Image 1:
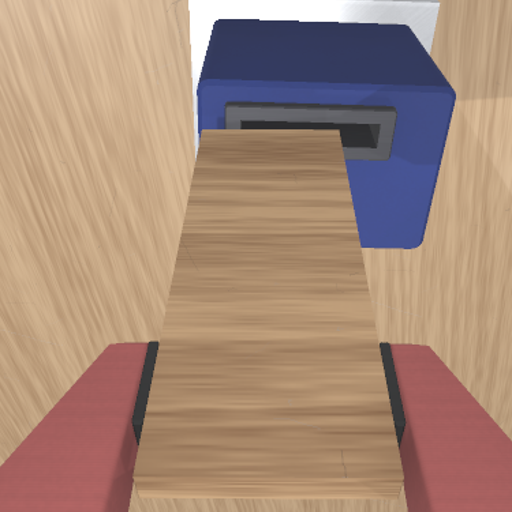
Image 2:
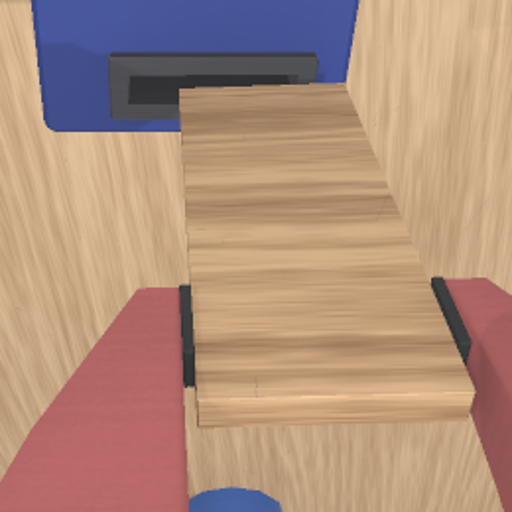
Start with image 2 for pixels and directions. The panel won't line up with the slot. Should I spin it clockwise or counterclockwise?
Spin it 1.8° clockwise.
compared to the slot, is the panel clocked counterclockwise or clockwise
counterclockwise
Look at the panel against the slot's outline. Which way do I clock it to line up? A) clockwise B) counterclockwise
A
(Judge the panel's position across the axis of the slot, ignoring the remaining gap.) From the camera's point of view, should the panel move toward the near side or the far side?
Toward the near side.
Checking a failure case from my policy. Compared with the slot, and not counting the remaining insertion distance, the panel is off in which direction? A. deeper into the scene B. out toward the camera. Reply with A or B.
A
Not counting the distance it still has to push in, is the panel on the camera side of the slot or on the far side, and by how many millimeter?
On the far side, 1.9 mm.
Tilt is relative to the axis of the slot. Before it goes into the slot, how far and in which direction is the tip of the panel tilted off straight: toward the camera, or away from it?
3.1° away from the camera
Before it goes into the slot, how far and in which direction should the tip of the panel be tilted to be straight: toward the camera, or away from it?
3.1° toward the camera
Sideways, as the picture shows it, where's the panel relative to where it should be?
Too far right
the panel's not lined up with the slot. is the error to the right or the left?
to the right
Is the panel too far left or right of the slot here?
right
